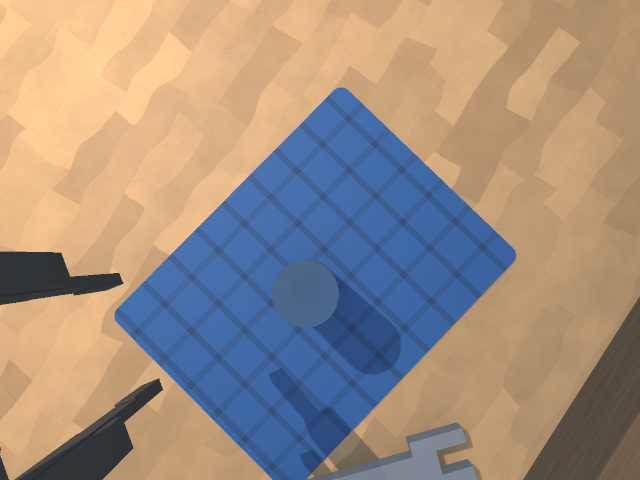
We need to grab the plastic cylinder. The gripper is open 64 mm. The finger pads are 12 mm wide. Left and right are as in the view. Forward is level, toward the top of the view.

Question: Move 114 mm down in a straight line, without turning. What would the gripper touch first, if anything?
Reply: Nothing
